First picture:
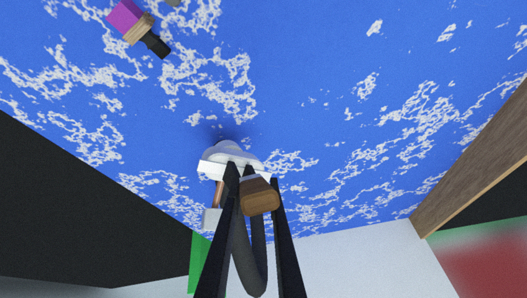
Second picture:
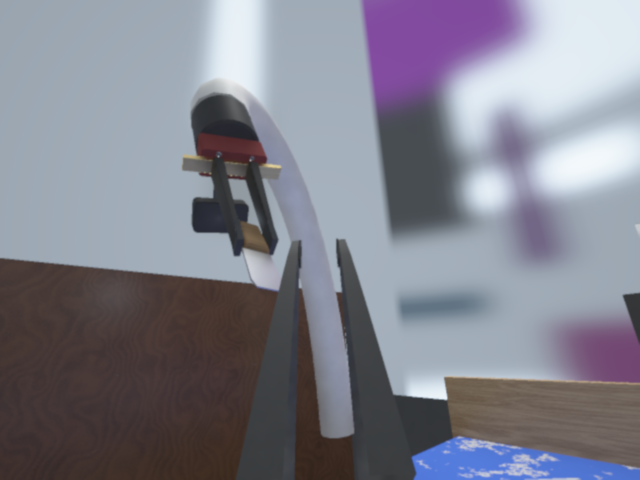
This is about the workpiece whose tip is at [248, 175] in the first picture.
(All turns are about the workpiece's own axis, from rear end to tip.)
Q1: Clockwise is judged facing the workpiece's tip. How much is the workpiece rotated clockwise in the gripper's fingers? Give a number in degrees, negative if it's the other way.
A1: +13
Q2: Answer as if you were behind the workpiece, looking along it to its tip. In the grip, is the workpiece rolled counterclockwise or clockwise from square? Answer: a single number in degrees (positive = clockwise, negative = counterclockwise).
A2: -13
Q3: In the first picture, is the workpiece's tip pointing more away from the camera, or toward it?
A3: Away
